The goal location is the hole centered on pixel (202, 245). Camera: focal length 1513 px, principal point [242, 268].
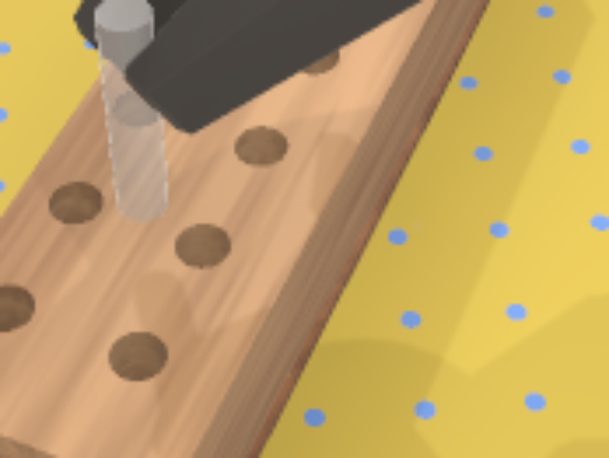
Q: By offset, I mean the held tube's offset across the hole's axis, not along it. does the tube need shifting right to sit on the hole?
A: yes
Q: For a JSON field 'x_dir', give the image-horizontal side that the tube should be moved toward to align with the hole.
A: right
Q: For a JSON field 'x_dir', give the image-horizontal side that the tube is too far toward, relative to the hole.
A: left
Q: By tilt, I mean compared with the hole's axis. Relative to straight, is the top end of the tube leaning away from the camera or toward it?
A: It leans 5.7 degrees away from the camera.
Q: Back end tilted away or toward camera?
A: away
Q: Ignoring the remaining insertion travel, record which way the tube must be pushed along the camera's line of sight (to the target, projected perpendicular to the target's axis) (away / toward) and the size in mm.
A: Toward, 2.6 mm
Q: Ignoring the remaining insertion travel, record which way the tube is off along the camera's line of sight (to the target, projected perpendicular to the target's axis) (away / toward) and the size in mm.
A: Away, 2.6 mm
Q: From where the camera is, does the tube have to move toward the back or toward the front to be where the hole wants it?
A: front
